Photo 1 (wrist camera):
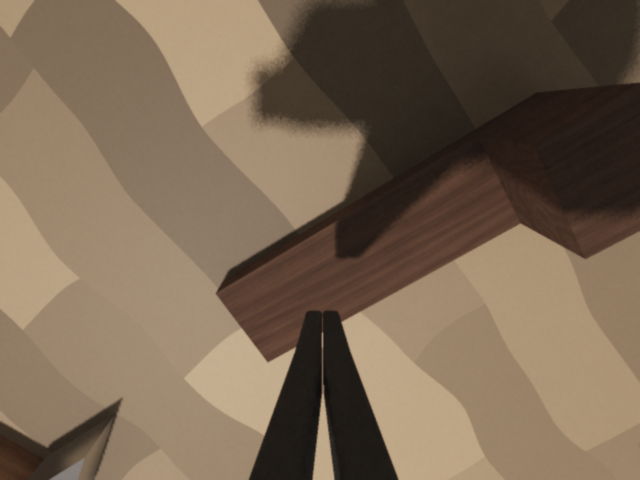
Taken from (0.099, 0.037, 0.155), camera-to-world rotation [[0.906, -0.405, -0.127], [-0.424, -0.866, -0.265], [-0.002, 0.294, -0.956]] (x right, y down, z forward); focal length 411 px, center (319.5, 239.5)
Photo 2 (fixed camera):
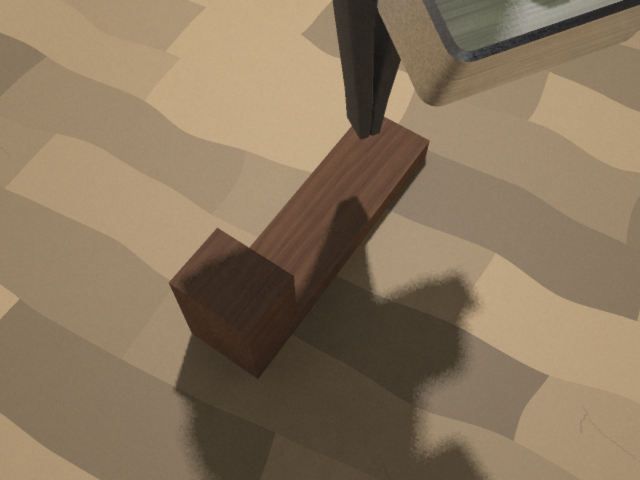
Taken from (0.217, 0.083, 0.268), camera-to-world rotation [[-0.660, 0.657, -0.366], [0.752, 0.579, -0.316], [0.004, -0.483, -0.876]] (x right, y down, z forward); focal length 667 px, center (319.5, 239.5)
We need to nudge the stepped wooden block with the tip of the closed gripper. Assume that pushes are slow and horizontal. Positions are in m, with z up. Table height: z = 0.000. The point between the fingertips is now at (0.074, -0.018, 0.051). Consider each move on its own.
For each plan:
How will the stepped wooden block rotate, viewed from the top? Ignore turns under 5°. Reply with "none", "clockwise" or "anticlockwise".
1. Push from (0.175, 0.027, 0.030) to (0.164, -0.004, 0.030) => clockwise
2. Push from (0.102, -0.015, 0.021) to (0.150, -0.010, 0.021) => none
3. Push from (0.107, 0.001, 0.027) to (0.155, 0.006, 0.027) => clockwise
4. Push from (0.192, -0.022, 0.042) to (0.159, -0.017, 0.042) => none
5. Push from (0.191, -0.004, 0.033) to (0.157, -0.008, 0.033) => none
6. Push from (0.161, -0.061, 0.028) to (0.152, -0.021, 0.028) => anticlockwise
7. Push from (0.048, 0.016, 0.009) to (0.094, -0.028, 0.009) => anticlockwise
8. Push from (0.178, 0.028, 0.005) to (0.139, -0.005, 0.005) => clockwise
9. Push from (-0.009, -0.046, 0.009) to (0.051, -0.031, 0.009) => none
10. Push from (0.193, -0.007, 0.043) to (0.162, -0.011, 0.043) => none
